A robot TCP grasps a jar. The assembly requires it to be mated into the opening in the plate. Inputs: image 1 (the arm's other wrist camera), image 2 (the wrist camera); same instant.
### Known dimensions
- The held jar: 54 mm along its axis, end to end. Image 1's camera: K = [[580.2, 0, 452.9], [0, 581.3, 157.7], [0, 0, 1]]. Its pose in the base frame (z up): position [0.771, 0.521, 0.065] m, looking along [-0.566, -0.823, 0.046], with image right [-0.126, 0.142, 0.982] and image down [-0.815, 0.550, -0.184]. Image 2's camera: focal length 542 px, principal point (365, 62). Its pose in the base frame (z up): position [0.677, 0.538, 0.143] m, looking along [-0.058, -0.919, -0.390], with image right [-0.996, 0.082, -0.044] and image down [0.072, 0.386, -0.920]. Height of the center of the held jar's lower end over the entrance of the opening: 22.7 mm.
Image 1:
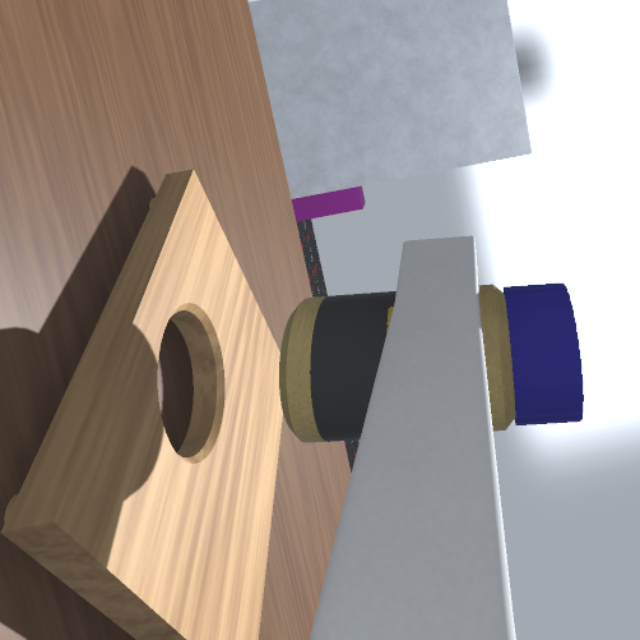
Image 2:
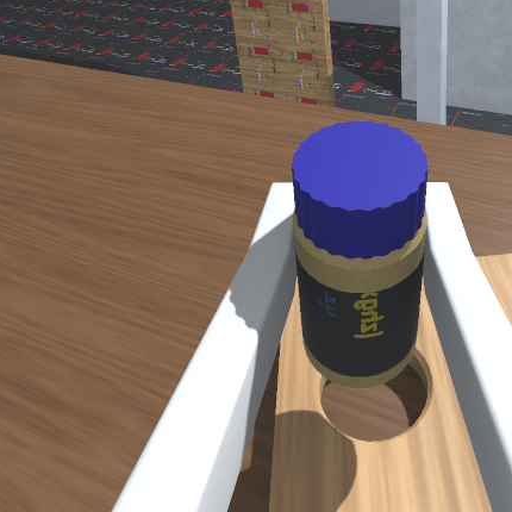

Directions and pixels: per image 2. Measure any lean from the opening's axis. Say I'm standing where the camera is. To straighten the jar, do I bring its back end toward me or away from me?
Away

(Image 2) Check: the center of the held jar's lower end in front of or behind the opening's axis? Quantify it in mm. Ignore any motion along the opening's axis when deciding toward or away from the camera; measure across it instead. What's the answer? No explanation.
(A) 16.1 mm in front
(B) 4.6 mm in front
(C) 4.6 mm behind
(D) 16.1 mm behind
B

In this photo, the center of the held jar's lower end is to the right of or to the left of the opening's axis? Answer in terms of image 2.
left

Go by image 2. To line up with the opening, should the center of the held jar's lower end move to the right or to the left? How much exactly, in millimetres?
2.6 mm right

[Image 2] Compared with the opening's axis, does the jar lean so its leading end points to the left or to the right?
left

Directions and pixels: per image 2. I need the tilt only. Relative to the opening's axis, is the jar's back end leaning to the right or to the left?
right
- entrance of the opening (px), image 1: (195, 379)
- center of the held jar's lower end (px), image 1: (299, 368)
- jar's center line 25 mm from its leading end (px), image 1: (423, 359)
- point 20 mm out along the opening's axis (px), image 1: (291, 360)
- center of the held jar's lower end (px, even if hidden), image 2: (359, 335)
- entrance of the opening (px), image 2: (373, 382)
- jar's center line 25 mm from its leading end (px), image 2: (359, 264)
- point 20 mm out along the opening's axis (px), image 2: (370, 326)
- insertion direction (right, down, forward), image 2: [0.04, 0.92, 0.39]
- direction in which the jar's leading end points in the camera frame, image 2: [-0.01, 0.86, 0.50]
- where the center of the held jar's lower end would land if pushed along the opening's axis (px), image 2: (364, 399)
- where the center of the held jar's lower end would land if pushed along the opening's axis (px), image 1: (184, 391)

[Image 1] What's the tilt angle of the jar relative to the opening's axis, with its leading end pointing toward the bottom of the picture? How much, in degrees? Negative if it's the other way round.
-7

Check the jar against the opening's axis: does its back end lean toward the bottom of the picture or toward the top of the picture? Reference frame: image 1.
down
